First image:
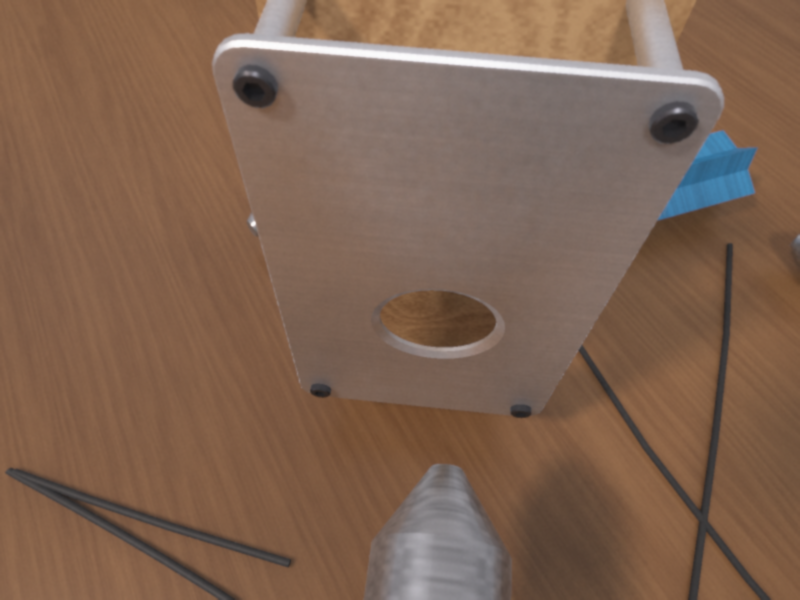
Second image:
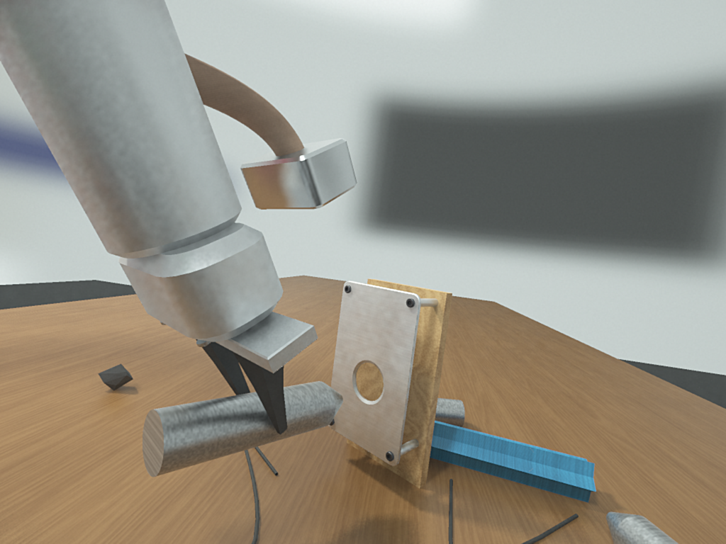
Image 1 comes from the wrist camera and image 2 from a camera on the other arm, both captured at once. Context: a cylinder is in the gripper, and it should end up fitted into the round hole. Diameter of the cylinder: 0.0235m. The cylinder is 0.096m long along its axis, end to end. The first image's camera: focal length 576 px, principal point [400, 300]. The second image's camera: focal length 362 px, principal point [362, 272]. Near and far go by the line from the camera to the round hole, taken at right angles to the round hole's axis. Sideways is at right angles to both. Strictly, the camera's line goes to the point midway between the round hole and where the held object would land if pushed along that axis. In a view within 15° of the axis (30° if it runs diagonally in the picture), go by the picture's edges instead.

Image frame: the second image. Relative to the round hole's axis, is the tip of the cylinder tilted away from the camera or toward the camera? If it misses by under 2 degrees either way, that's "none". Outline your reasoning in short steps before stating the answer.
If it were straight, the cylinder would be seen about 48° from end-on
It's seen about 48° from end-on
Its rear end leans 48 - 48 = 0°
So: none
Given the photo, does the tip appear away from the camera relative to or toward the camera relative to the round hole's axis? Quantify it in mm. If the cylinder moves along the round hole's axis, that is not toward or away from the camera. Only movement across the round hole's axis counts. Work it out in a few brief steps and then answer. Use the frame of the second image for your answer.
The second image: tip at [339, 399], round hole at [367, 382]
The first image: tip at [446, 469], round hole at [437, 327]
Let g be the gap along the axis, d the offset away from the second image's camera, and s the offset downward in the second image
s ≈ 5.3 mm
In the second image it looks 17.8 mm out along the axis: 0.68 g + 0.73 d - 0.01 s = 17.8
In the first image it looks 3.6 mm across the axis (right is positive): -0.89 d + 0.46 s = 3.6
Solving: g = 27.7 mm, d = -1.3 mm
So: Toward, 1.3 mm
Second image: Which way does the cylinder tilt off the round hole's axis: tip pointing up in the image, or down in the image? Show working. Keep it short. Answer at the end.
Tip at [339, 399]
50 mm back along its center line: [261, 417]
If it were straight, that would be at [261, 421]
The difference has a component of 4.2 px up in the image
At about 2.27 px/mm, that's 4.2 / 2.27 = 1.9 mm
Its rear end leans asin(1.9 / 50) = 2° that way, so its tip points down in the image
So: Down
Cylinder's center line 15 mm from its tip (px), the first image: [440, 557]
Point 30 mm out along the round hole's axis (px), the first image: [426, 474]
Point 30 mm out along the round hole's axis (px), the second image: [332, 391]
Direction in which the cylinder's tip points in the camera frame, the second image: [0.68, 0.09, 0.73]
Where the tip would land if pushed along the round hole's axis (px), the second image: [371, 390]
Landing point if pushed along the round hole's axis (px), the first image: [453, 338]
